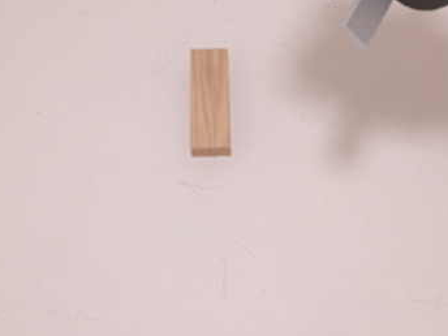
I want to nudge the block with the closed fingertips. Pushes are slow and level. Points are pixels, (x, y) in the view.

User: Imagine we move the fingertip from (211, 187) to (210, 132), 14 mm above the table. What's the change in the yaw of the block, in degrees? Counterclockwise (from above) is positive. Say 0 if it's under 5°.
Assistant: 0

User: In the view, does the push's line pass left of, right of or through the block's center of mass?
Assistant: Through it

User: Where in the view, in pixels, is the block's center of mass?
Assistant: (210, 101)

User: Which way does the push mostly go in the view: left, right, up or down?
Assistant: up
